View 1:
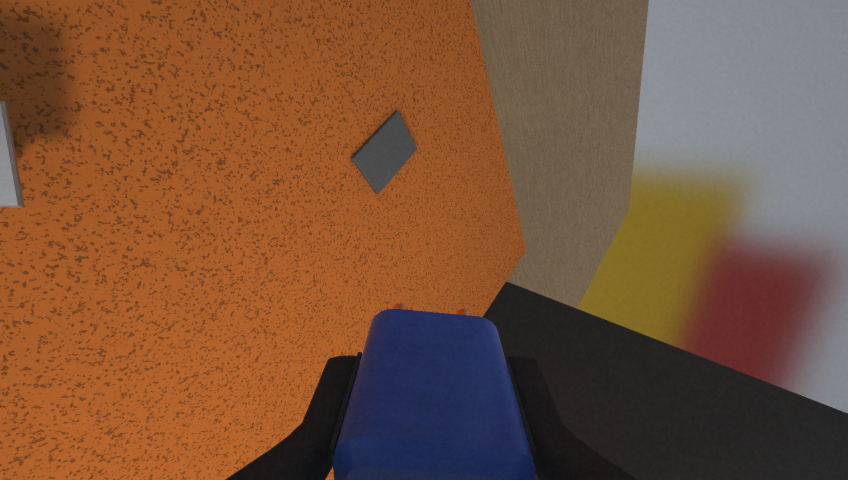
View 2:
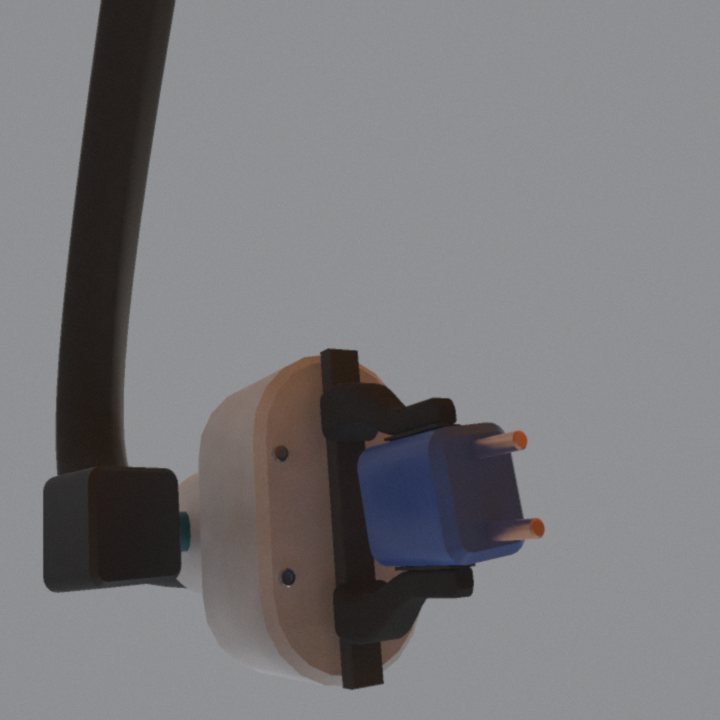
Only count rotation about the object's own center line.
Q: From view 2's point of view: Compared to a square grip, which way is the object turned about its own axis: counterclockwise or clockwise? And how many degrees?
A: counterclockwise, 6°
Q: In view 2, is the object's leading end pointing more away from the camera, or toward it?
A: toward
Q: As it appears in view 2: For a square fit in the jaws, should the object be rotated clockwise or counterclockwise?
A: clockwise
